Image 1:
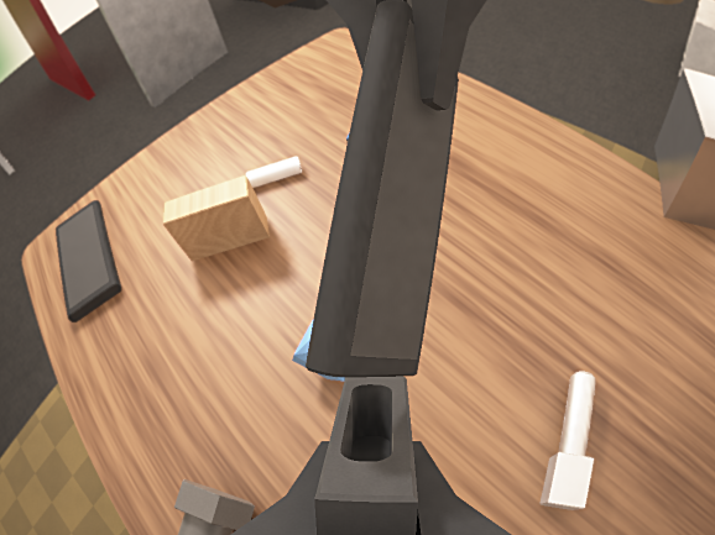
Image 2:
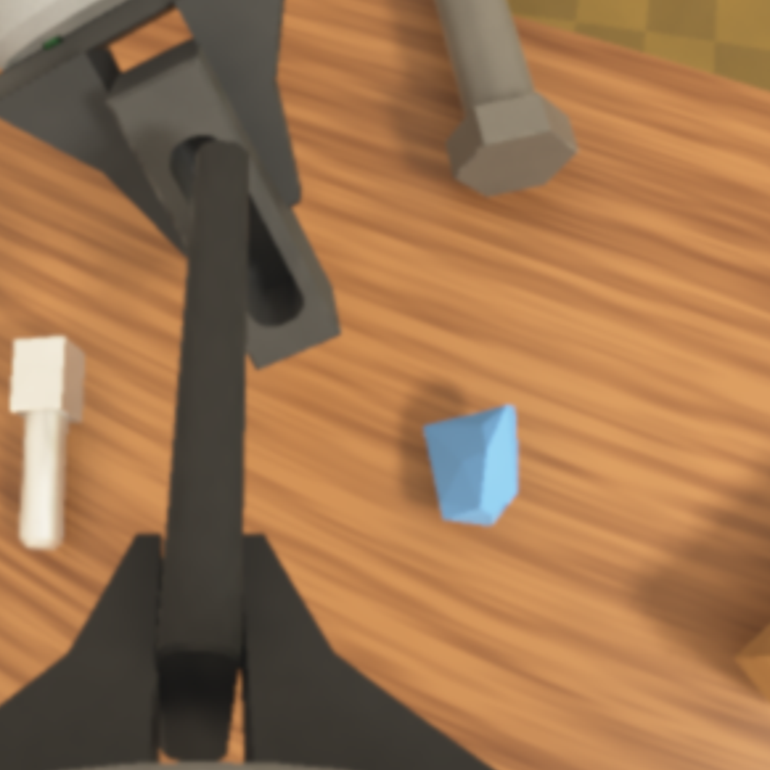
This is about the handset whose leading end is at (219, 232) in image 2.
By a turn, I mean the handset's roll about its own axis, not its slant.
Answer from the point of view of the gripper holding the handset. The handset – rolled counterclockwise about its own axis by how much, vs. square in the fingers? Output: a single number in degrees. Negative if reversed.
-1

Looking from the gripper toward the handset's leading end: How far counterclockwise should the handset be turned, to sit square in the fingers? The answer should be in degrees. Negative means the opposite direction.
1

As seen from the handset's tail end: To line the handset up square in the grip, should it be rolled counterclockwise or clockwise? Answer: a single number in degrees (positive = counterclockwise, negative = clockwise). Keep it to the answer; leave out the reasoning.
1
